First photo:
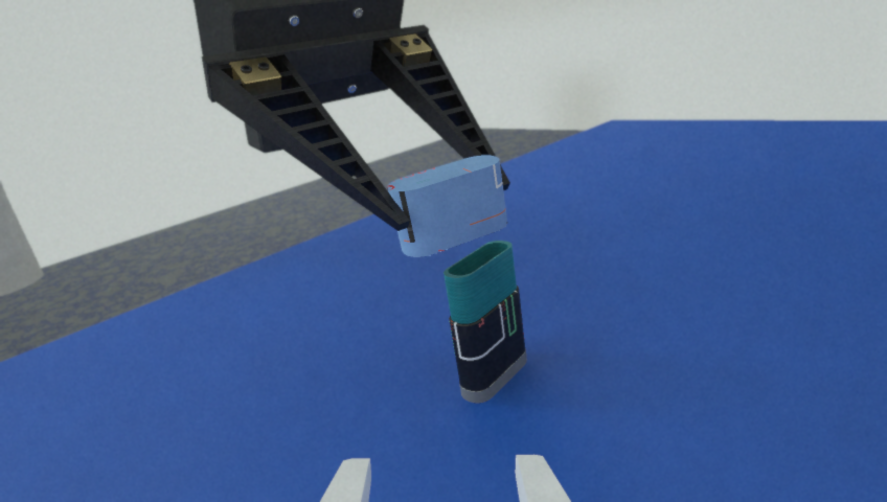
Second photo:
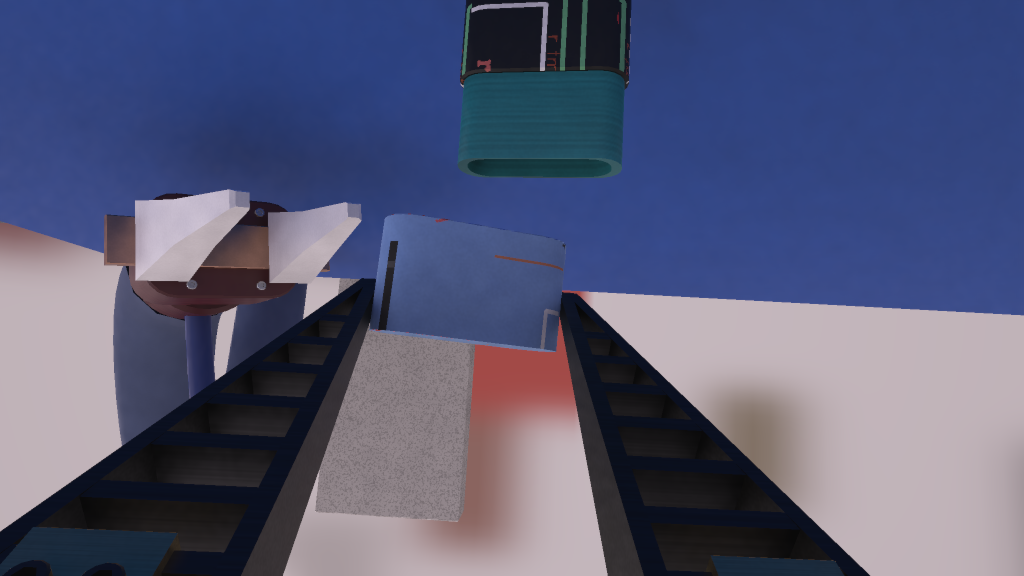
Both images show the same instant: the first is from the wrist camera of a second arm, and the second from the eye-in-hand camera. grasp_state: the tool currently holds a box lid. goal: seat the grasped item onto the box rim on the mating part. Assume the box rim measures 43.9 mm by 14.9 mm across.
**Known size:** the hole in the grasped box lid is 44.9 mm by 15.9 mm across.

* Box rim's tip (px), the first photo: (479, 258)
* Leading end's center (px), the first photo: (455, 235)
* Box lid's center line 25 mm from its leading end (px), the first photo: (446, 181)
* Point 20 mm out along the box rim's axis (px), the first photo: (473, 218)
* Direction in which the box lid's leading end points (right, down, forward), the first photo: [0.17, 0.89, 0.42]
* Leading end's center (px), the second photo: (477, 233)
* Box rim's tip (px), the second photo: (538, 168)
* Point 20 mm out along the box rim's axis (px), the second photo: (534, 241)
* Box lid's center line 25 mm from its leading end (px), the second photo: (466, 325)
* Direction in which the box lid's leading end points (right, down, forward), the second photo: [0.11, -0.98, 0.14]
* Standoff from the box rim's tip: 0.0178 m
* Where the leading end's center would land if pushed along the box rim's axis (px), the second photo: (482, 170)
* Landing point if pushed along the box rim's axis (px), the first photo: (461, 272)
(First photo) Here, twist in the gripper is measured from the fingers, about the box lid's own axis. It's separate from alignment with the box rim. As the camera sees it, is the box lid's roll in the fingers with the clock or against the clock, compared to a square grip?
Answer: with the clock
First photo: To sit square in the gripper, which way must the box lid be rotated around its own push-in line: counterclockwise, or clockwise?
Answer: It must be rotated counterclockwise, by 12 degrees.
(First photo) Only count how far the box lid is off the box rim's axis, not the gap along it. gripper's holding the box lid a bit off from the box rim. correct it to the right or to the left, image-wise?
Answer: to the right
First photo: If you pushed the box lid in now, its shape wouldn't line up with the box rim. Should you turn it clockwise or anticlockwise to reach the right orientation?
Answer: Turn it anticlockwise.
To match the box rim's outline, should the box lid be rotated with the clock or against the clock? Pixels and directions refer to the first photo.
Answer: against
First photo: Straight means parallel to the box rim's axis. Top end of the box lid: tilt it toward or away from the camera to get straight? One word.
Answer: away
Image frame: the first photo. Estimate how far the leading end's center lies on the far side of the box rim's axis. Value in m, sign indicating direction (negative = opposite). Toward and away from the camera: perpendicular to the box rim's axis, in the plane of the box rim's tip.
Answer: -0.0130
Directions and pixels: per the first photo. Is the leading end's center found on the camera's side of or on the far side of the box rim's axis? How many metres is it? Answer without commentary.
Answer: Camera's side, 0.0130 m
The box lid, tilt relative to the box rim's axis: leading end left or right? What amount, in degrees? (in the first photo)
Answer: Right, 1 degree
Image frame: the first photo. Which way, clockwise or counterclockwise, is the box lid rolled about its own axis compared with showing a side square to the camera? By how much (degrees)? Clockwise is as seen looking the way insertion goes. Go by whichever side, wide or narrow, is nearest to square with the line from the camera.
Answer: Counterclockwise, 22 degrees
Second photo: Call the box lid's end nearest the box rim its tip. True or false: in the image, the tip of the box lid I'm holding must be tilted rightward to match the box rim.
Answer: False
